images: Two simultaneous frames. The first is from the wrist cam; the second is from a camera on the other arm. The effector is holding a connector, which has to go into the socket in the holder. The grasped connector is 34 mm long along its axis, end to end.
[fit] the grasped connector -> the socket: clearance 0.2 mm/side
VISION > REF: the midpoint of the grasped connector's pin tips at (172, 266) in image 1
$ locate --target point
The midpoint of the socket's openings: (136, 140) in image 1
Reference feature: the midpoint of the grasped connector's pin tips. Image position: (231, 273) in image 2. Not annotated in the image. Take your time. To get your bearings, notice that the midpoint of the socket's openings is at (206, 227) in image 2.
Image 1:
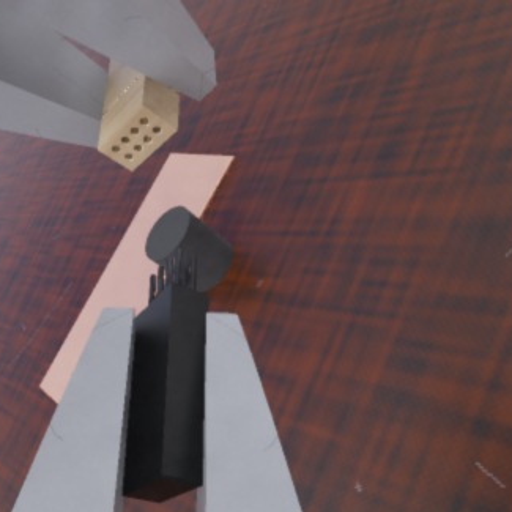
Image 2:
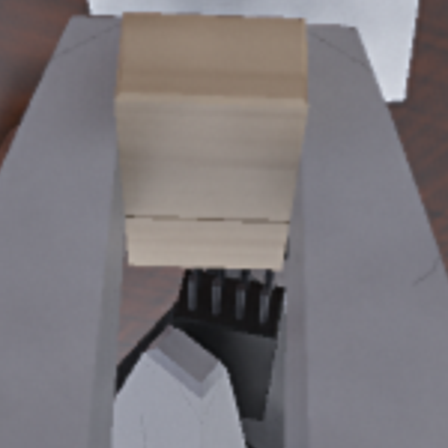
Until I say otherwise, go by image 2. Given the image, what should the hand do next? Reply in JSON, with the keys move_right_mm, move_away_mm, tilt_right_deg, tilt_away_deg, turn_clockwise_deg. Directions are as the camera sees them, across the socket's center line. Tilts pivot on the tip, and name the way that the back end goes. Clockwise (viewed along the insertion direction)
{"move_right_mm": -2.5, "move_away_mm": -7.0, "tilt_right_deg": 0, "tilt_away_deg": 0, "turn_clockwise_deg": 10}
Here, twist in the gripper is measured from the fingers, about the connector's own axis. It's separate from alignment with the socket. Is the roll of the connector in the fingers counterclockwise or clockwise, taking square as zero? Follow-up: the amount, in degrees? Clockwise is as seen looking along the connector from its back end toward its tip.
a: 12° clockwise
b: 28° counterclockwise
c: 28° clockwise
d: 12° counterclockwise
c
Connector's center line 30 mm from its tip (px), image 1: (162, 457)
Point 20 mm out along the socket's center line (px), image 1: (126, 237)
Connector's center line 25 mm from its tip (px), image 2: (225, 363)
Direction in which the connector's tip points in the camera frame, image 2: [0.03, -0.56, -0.83]
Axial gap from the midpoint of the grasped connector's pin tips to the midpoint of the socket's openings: 23 mm
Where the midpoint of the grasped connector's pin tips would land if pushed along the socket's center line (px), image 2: (241, 156)
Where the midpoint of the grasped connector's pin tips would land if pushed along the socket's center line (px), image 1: (179, 152)
